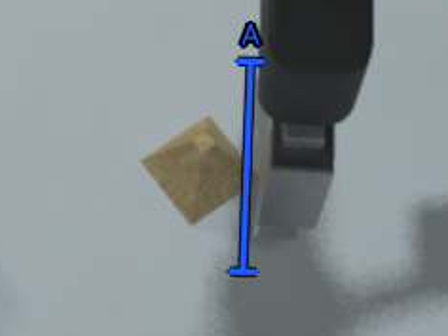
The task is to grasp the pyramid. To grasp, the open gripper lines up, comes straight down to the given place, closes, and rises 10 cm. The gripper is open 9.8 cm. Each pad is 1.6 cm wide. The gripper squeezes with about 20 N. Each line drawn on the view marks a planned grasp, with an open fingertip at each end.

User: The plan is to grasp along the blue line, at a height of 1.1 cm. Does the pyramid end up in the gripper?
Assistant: No.
